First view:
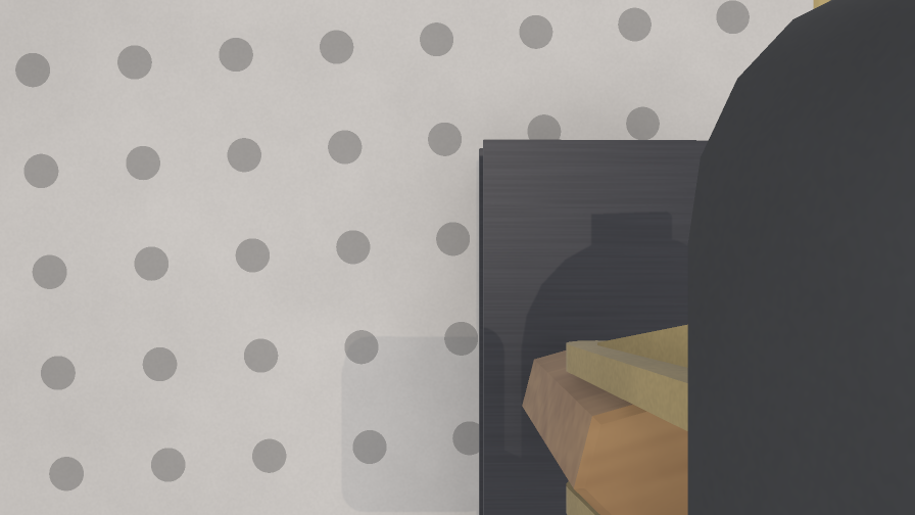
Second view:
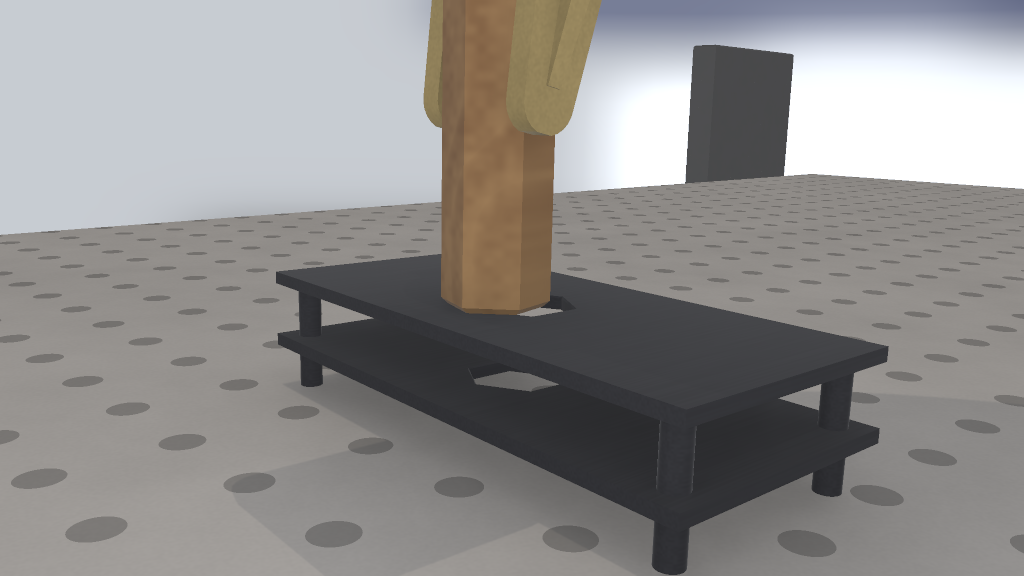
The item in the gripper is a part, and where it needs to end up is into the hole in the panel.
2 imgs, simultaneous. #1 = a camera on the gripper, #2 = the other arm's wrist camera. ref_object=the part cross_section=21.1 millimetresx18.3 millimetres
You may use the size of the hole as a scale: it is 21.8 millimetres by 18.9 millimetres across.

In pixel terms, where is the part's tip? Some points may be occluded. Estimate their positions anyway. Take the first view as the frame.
[567, 391]
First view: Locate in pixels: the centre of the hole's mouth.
[591, 398]
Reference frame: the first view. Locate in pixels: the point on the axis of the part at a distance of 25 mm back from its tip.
[589, 413]
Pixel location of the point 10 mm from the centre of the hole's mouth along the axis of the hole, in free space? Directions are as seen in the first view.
[601, 406]
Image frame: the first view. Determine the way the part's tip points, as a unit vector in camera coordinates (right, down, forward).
[-0.03, 0.00, 1.00]
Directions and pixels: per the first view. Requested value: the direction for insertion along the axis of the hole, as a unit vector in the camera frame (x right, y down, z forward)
[-0.03, 0.00, 1.00]
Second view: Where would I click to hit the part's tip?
[495, 304]
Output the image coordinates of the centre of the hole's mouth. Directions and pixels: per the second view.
[521, 303]
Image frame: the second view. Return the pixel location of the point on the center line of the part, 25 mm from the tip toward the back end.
[497, 174]
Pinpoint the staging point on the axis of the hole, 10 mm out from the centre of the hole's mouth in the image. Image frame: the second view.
[522, 253]
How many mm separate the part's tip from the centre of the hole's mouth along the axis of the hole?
0.1 mm
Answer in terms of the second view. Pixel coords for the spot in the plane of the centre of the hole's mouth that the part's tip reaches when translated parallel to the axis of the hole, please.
[495, 305]
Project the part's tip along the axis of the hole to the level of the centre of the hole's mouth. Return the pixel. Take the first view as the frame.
[567, 391]
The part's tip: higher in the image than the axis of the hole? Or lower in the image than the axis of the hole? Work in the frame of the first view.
Higher
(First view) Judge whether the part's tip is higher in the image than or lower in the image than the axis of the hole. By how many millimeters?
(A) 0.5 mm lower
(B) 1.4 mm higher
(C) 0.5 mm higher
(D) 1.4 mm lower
B
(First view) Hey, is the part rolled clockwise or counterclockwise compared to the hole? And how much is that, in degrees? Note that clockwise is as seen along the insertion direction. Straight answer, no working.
16° counterclockwise
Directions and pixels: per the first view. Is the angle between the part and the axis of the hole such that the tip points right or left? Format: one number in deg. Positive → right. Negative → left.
0
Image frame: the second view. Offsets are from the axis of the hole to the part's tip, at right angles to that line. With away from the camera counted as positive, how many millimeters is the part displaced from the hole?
-2.5 mm
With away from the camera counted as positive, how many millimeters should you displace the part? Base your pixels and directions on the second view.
2.5 mm
